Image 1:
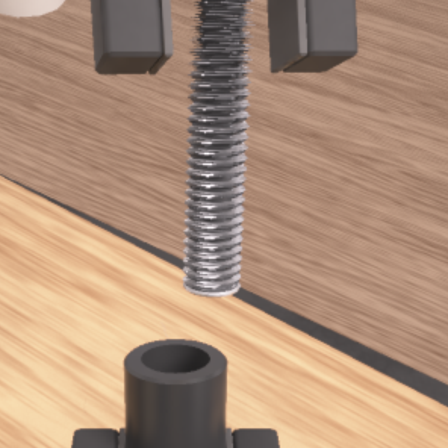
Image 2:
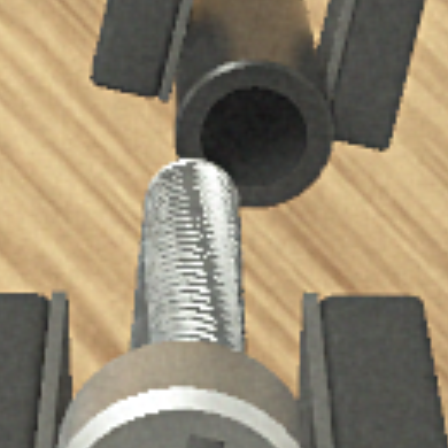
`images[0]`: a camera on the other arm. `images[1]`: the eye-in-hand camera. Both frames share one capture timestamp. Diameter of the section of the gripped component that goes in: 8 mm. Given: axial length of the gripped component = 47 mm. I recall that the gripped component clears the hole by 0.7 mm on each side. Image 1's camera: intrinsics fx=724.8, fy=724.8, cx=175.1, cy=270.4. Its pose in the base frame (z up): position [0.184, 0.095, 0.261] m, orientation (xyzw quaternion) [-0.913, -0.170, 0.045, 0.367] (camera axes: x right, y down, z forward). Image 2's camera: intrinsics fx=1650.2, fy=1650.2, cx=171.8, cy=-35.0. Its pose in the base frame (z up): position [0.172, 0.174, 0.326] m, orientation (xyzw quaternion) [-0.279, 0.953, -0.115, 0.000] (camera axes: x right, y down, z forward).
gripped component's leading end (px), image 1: [211, 287]
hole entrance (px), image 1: [175, 358]
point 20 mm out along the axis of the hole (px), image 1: [175, 214]
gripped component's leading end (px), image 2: [191, 200]
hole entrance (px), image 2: [253, 137]
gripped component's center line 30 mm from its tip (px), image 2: [187, 372]
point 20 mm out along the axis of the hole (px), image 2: [264, 235]
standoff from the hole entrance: 9.0 mm
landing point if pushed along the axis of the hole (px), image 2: [191, 158]
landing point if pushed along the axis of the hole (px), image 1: [210, 348]

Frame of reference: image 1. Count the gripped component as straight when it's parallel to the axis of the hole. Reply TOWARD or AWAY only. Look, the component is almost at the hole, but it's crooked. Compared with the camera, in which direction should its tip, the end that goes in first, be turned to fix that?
TOWARD

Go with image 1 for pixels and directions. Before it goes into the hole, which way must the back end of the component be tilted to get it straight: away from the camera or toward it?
The back end must be tilted 2° away from the camera.

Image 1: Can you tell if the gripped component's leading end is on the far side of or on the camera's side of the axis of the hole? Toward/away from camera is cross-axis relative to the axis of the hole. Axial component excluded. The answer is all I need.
far side

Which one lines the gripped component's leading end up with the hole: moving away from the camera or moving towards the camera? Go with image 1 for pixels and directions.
towards

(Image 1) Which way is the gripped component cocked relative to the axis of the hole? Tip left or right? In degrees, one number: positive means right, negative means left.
-1

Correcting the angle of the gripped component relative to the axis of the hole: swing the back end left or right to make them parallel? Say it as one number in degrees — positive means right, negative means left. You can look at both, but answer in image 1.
-1

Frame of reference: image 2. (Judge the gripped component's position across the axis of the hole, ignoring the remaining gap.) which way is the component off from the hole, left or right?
left

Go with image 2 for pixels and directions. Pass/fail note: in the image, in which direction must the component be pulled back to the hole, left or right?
Right
